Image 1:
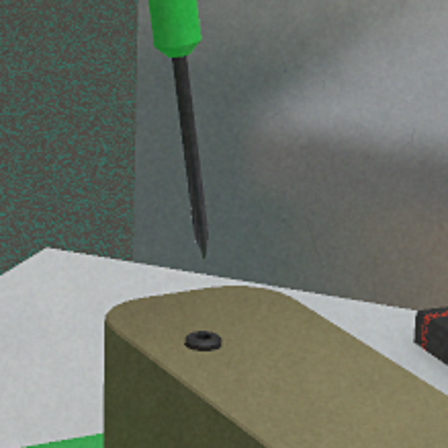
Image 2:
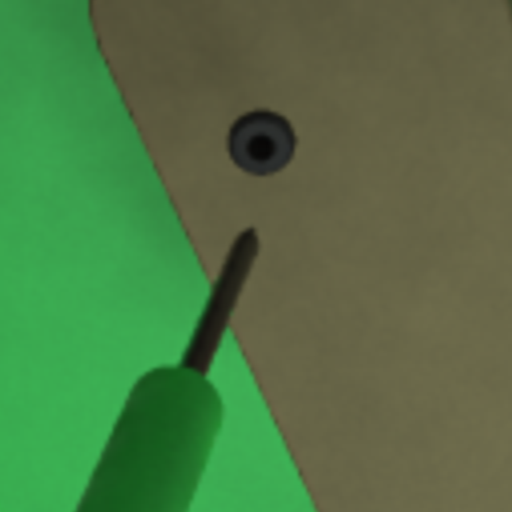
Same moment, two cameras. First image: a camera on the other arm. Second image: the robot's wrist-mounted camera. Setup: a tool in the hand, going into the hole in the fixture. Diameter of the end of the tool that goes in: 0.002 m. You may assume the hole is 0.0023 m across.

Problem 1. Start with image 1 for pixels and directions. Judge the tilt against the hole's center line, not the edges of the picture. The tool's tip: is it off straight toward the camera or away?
Toward, by 4°.
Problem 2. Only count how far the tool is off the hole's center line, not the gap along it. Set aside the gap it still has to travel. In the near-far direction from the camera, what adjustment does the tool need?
Move it farther from the camera.
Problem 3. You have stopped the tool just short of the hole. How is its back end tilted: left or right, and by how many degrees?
Left, 9°
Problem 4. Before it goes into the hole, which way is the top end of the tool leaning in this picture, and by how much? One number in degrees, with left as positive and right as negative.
9°
